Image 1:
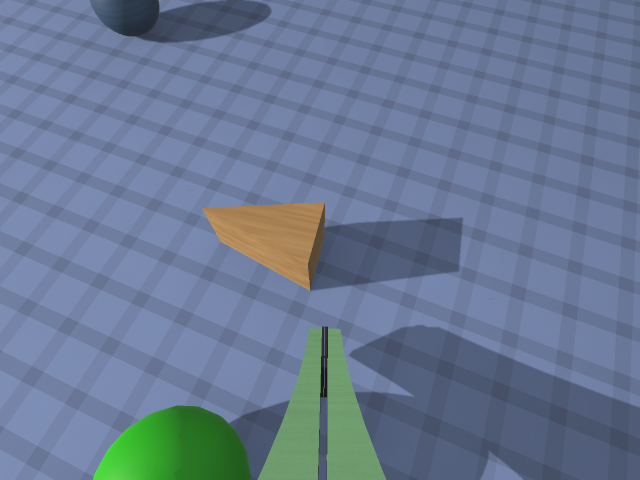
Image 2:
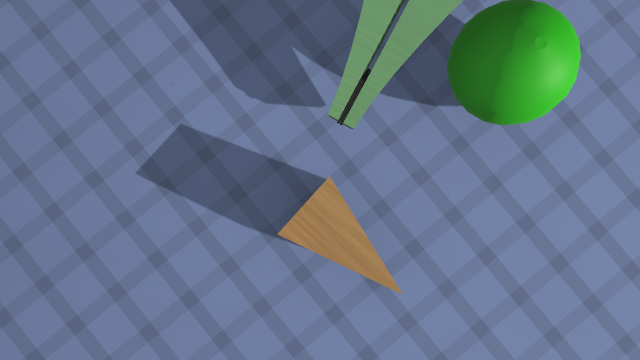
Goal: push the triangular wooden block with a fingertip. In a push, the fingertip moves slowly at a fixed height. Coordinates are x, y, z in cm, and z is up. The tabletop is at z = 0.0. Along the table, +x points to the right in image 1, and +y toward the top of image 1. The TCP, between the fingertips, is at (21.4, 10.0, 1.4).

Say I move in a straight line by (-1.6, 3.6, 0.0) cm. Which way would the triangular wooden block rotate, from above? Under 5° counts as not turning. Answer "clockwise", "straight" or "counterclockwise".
counterclockwise

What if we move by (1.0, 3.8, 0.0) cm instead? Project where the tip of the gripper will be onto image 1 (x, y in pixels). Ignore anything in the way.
(346, 257)

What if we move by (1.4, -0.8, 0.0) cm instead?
(358, 361)

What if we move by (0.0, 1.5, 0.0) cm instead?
(324, 305)

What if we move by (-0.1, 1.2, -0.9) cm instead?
(323, 319)

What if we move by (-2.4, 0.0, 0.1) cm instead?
(267, 340)
